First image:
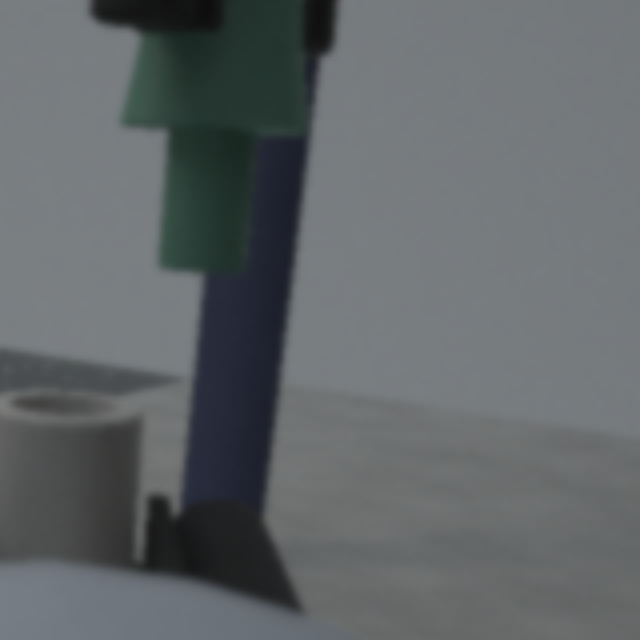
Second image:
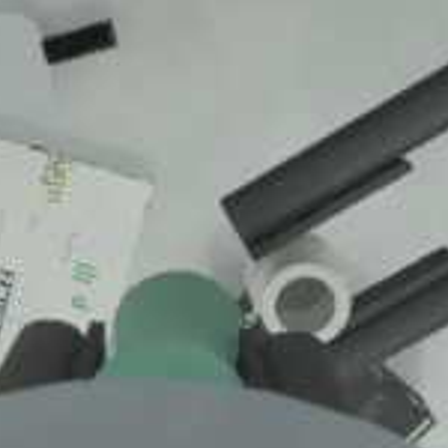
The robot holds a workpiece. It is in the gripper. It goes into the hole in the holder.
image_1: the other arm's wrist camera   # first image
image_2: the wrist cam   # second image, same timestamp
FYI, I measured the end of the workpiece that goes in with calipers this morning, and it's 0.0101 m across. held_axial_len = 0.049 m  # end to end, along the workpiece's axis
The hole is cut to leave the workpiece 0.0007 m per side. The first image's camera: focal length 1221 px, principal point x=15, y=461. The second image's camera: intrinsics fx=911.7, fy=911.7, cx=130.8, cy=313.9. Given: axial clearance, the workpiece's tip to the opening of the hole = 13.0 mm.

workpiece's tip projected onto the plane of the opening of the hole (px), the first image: x=192, y=382
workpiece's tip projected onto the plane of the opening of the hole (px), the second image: x=182, y=286
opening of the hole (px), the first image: x=64, y=404
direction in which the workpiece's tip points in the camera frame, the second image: [0.09, -0.29, 0.95]
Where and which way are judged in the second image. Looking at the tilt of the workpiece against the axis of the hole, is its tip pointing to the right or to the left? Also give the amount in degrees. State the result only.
right, 0.9°
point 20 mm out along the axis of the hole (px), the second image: x=318, y=340
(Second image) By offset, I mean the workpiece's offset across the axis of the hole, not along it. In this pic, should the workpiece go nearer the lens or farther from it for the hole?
Farther
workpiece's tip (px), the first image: x=200, y=270
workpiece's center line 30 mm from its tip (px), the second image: x=174, y=366
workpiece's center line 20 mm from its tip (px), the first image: x=216, y=89
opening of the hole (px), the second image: x=305, y=306
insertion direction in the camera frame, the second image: [0.07, -0.30, 0.95]
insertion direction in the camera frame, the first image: [-0.04, 0.97, 0.23]
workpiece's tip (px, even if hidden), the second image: x=181, y=306
